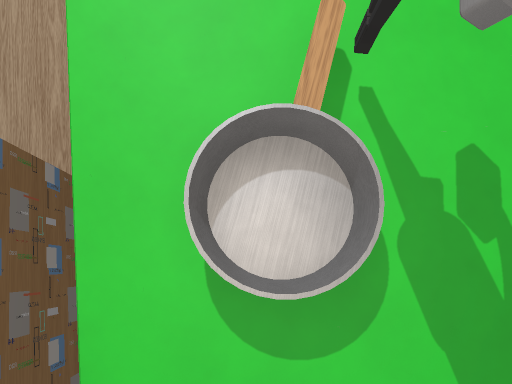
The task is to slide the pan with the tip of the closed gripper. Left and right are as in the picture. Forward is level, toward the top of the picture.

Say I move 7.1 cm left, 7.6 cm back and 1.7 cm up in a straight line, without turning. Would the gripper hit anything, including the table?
Yes
